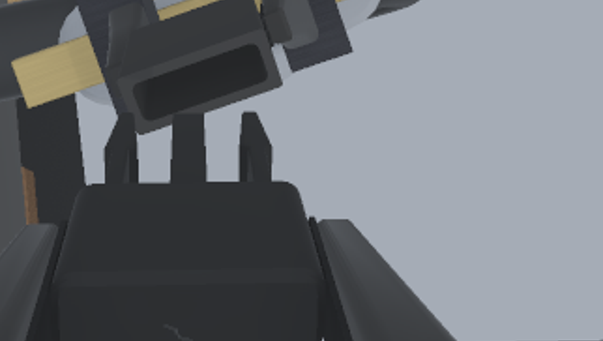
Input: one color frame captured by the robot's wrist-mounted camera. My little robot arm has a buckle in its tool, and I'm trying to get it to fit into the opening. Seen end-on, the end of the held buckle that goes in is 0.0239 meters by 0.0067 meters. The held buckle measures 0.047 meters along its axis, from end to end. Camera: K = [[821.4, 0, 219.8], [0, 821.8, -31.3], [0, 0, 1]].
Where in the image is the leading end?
(188, 132)

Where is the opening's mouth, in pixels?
(200, 82)

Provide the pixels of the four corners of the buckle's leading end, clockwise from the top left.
(119, 112), (257, 111), (256, 151), (120, 153)

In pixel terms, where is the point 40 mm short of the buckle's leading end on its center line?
(188, 277)

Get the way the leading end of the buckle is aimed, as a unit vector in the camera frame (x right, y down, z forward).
[-0.04, -0.20, 0.98]

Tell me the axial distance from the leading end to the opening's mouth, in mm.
26 mm

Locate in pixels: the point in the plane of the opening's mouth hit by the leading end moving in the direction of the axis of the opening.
(188, 76)

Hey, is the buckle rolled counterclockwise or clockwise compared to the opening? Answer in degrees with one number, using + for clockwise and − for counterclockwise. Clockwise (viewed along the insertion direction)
+19.6

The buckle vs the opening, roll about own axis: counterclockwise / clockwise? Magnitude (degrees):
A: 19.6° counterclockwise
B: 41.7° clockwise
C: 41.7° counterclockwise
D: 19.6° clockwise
D

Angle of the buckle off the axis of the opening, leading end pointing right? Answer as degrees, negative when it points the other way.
0.0

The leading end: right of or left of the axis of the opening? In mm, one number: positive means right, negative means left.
-2

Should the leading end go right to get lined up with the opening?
yes

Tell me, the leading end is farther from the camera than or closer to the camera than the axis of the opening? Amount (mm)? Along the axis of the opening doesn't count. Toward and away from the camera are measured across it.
closer, 1 mm

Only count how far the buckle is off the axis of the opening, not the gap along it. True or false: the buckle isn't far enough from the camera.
True
